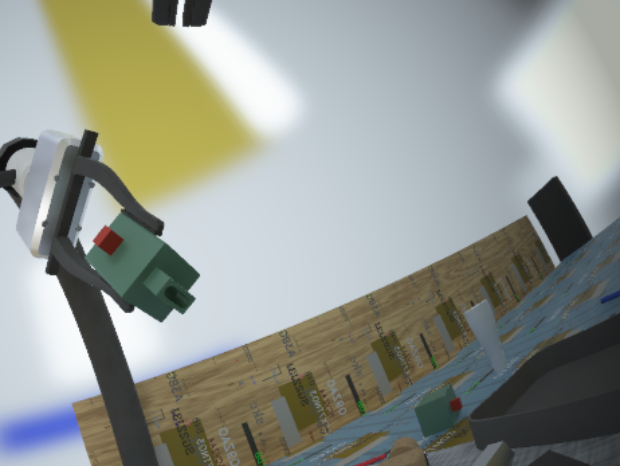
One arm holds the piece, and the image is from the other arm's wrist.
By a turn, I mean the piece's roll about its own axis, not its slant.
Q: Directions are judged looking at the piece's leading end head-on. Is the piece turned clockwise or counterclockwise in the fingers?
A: Clockwise
